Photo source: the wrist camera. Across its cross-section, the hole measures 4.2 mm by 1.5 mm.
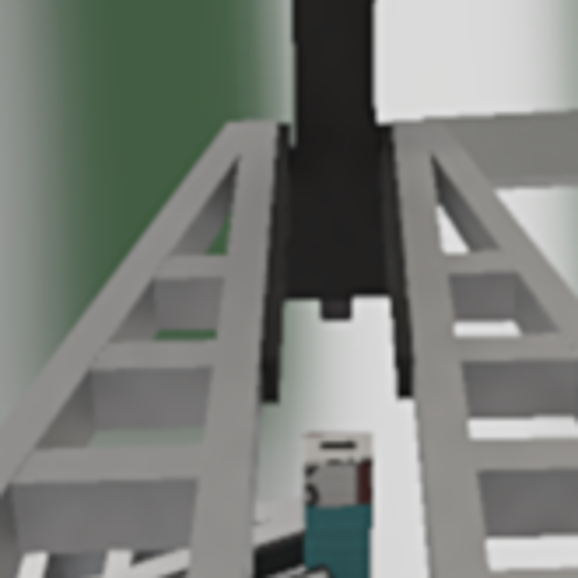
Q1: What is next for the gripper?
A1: It's lined up and straight, so guide it straight in.
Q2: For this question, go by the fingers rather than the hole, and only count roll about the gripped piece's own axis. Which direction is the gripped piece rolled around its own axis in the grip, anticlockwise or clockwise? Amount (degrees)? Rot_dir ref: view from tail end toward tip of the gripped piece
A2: Can't tell exactly from this view: probably between 31 degrees clockwise and 7 degrees anticlockwise. I'd look again from closer, or from another side.
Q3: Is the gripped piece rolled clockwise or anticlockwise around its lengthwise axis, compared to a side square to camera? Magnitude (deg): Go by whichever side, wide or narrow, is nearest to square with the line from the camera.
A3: Hard to tell from this view: probably between 10 degrees clockwise and 28 degrees anticlockwise. A closer look or another angle would help.
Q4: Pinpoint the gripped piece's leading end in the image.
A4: [336, 319]
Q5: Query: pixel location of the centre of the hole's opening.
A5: [338, 445]
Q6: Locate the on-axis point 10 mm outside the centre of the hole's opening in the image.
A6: [337, 375]
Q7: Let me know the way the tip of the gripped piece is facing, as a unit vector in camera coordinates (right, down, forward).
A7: [-0.02, 0.90, 0.43]
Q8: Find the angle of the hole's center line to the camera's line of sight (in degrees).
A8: 51 degrees
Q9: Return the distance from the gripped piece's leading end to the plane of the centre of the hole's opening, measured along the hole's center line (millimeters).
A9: 17.6 mm
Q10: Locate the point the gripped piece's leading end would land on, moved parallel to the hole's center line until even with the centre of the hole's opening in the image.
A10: [338, 445]
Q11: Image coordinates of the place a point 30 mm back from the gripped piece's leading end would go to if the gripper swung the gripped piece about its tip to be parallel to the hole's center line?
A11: [334, 72]
